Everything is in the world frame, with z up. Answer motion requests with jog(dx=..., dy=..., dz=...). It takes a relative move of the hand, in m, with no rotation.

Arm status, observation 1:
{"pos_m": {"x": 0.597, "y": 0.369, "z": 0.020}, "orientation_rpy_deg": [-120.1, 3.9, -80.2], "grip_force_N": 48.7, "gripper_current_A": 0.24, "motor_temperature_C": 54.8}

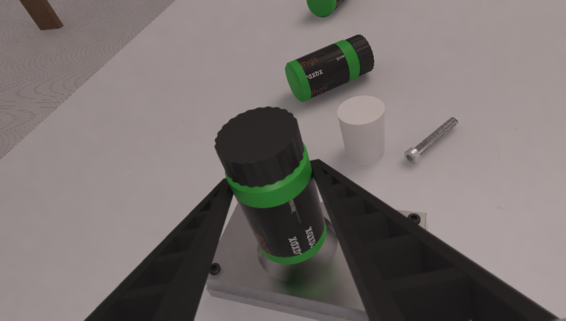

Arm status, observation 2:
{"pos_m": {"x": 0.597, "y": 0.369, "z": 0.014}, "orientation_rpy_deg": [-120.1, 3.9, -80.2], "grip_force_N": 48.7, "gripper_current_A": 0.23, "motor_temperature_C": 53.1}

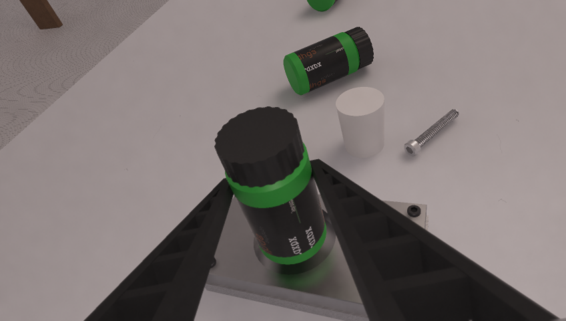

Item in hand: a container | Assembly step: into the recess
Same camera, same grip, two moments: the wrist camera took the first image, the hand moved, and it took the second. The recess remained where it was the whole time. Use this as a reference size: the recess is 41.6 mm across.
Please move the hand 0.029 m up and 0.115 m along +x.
jog(dx=0.115, dy=0.000, dz=0.029)
